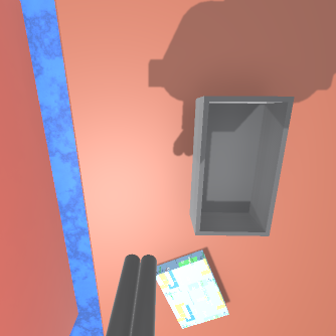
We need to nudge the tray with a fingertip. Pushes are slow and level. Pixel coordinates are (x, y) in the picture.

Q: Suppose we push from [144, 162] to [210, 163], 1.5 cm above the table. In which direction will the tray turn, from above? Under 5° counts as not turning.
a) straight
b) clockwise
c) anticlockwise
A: a
